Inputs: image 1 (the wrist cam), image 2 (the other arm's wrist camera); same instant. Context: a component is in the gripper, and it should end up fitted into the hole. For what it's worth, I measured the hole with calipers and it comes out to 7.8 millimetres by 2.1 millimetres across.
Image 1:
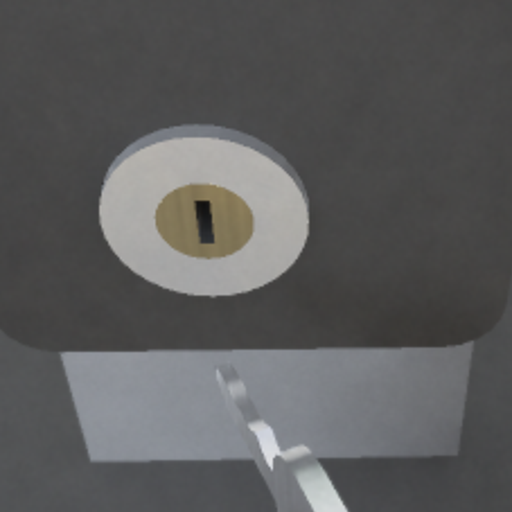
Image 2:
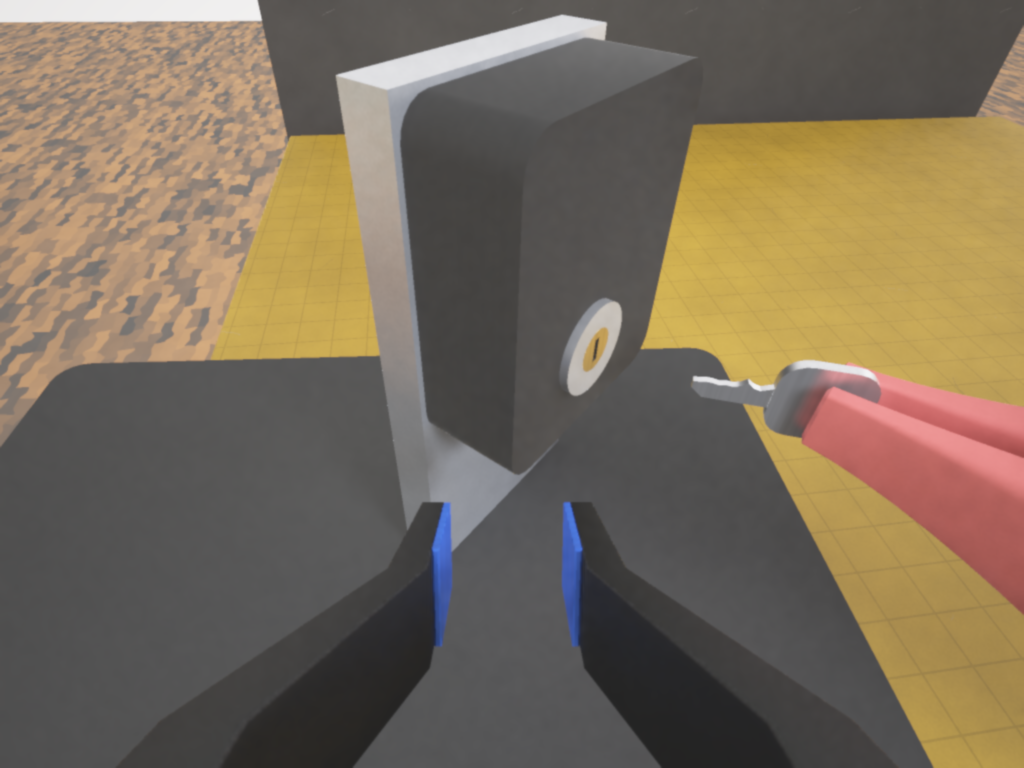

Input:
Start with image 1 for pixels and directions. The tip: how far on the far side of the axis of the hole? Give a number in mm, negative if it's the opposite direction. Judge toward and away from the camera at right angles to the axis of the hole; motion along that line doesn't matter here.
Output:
-0.8

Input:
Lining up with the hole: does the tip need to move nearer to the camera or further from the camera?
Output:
further

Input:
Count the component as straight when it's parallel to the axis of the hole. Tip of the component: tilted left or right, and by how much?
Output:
Left by 24°

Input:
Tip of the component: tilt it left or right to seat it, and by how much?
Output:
Right by 24°
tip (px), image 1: (223, 369)
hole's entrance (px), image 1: (204, 222)
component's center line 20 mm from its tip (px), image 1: (288, 493)
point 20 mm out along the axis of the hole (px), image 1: (195, 328)
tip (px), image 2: (692, 382)
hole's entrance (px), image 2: (595, 349)
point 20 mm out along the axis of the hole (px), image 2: (660, 379)
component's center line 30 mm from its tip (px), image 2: (813, 402)
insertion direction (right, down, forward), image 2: [-0.79, -0.42, 0.44]
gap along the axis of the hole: 27.2 mm
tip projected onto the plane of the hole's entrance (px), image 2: (602, 342)
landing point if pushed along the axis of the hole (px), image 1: (233, 220)

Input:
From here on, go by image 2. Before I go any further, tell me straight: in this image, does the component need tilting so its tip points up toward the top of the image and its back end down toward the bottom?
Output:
Yes
